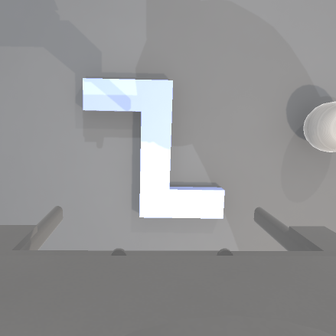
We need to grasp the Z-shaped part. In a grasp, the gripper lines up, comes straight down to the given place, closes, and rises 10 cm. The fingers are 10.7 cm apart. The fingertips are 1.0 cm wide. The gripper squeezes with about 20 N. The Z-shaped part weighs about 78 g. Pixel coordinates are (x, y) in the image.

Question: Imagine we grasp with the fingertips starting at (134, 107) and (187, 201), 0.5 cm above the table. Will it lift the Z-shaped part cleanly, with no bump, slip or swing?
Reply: No.
